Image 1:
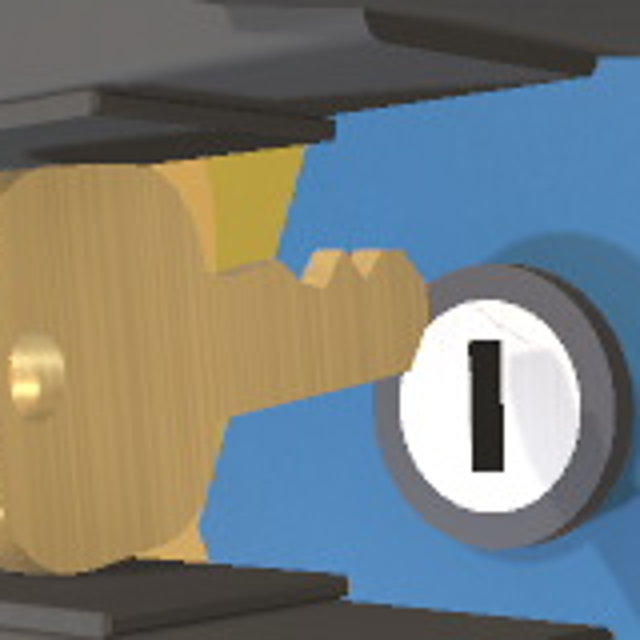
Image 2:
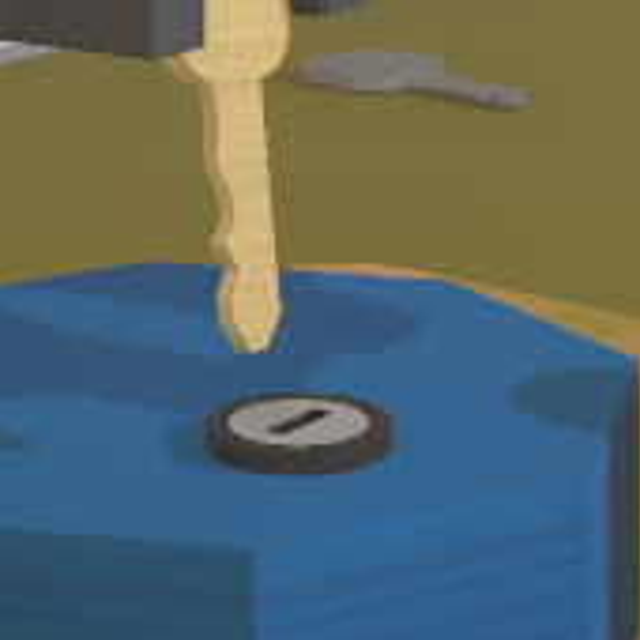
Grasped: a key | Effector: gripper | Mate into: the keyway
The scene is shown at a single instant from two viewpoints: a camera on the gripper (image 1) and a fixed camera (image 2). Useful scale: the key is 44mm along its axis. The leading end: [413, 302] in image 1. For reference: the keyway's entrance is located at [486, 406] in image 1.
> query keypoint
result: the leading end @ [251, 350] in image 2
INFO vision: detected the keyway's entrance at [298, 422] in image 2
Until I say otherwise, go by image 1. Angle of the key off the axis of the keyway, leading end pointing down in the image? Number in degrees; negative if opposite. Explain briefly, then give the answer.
Leading end at [413, 302]
30 mm back along its center line: [143, 352]
If it were straight, that would be at [59, 298]
The difference has a component of 57.2 px down in the image
At about 20.38 px/mm, that's 57.2 / 20.38 = 2.8 mm
Its back end leans asin(2.8 / 30) = 5° that way, so its leading end points up in the image
So: -5
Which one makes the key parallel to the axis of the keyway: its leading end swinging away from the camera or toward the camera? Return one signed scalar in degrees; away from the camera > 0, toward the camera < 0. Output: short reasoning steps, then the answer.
If it were straight, the key would be seen about 36° from end-on
It's seen about 26° from end-on
Its back end leans 36 - 26 = 10° toward the camera, so its leading end points away from the camera
So: -10
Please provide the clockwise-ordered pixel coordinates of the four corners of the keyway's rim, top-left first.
[468, 341], [501, 340], [505, 472], [472, 471]
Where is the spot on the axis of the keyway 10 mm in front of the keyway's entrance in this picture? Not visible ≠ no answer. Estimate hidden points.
[395, 411]
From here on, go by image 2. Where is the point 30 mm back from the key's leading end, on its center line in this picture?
[224, 39]
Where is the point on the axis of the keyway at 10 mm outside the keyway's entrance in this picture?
[298, 322]
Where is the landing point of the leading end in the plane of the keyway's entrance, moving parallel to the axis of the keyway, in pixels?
[252, 439]
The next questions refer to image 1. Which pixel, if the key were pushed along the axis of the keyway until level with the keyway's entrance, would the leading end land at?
[492, 303]
